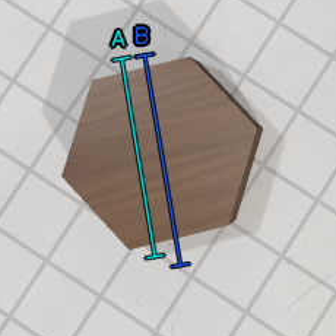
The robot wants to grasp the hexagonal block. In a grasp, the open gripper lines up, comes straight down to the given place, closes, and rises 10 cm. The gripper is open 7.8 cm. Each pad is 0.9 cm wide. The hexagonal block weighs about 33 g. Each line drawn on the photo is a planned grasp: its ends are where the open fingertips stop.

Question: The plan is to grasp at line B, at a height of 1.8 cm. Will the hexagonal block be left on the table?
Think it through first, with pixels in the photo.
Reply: Open fingertips: (144, 55) and (180, 265)
Way in: clear.
Between the pads: nothing. They close 0.3 cm short of it.
Answer: Yes
